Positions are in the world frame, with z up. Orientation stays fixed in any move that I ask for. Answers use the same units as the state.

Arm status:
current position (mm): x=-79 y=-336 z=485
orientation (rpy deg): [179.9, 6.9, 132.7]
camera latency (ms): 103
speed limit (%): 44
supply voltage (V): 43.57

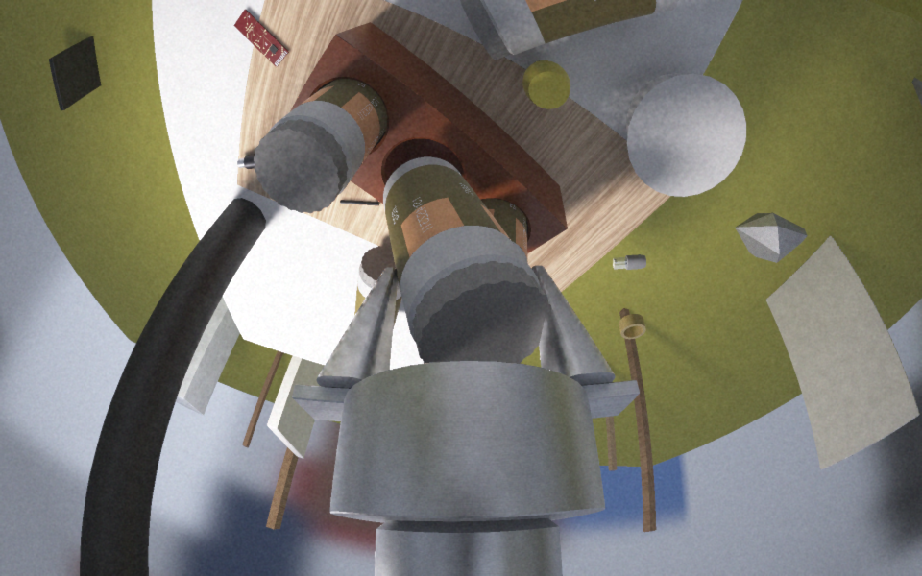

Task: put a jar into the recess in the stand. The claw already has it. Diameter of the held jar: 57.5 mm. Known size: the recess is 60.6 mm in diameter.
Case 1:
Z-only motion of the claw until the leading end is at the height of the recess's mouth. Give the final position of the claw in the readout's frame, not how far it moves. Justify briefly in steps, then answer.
Now at x=-79 y=-336 z=485
Move by x=0 y=0 z=-23
x: -79 + 0 = -79
y: -336 + 0 = -336
z: 485 - 23 = 462
=> x=-79 y=-336 z=462
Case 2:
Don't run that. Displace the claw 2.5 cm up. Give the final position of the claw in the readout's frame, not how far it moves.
x=-79 y=-336 z=510
